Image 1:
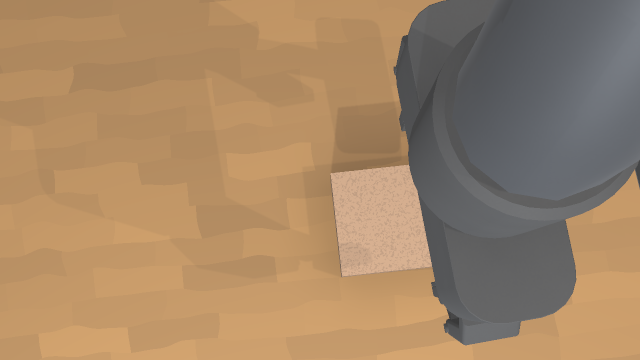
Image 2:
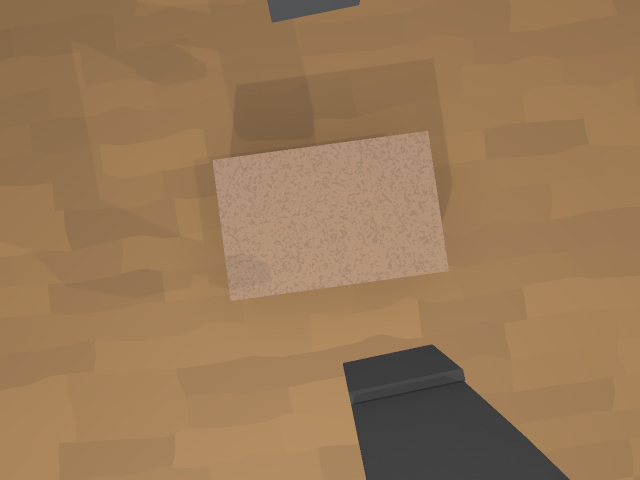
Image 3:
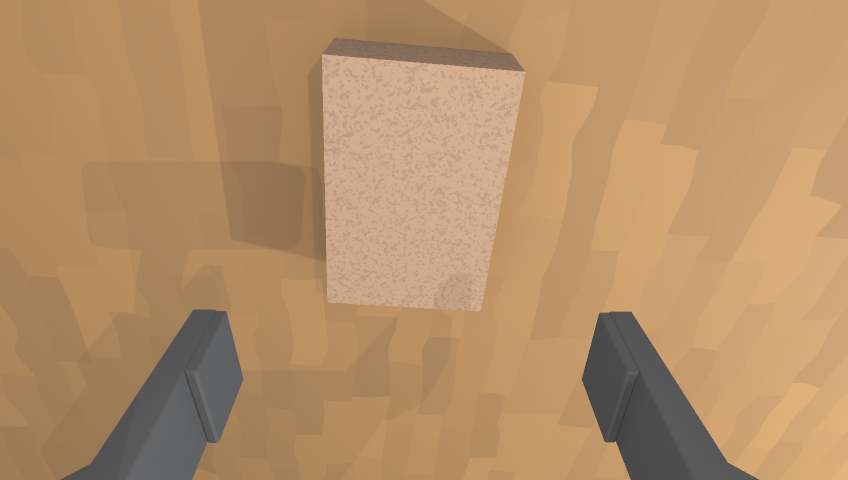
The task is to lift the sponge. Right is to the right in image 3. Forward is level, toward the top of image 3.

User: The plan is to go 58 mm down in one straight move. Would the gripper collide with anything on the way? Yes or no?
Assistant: No
